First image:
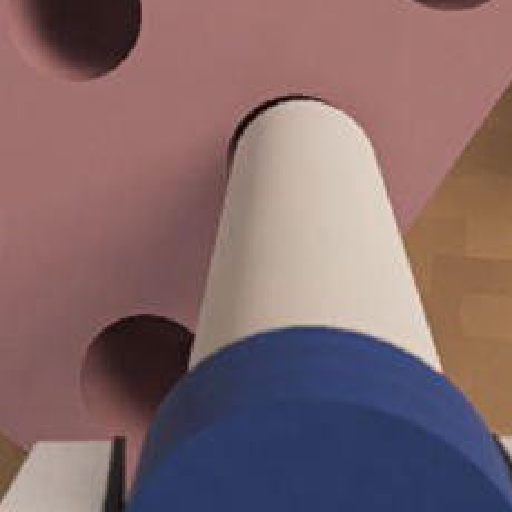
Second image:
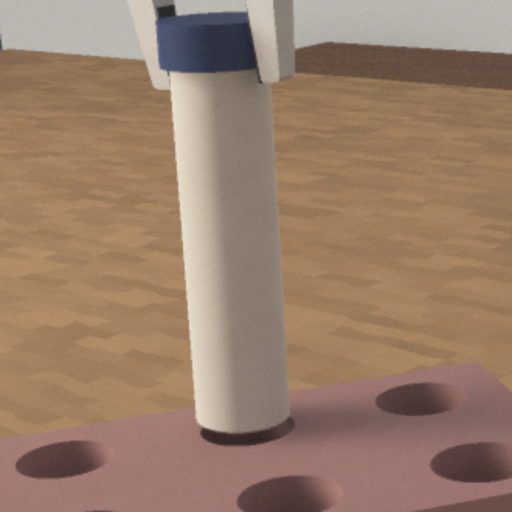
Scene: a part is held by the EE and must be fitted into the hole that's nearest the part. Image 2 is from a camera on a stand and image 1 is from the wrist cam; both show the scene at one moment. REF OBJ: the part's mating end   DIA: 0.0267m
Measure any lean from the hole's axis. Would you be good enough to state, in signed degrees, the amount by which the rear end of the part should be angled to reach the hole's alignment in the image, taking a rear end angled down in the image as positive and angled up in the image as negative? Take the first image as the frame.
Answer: -2°

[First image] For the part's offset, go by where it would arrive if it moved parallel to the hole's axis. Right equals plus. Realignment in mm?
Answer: -1 mm

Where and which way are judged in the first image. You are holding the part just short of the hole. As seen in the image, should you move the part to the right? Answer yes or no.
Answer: No

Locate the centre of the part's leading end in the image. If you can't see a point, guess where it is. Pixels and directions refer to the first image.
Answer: (304, 169)

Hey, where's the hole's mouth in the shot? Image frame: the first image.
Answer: (296, 165)

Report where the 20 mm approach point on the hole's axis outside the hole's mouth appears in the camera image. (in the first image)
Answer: (298, 194)

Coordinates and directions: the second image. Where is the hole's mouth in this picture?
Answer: (247, 428)

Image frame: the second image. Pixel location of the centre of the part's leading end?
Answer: (243, 418)

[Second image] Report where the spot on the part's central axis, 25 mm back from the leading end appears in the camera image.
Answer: (238, 335)

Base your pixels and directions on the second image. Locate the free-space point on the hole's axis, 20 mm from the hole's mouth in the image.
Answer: (240, 362)

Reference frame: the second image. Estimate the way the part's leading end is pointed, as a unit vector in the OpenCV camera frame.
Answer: [0.04, 0.95, 0.32]

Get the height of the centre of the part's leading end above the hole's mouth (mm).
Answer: 3

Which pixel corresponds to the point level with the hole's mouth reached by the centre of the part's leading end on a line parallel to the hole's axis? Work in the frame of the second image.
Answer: (244, 427)

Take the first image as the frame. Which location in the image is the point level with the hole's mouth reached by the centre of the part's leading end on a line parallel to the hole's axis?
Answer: (303, 166)

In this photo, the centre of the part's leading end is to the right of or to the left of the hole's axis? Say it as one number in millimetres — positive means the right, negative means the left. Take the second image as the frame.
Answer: -1

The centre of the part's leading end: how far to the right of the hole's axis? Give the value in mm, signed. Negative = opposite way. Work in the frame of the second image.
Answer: -1
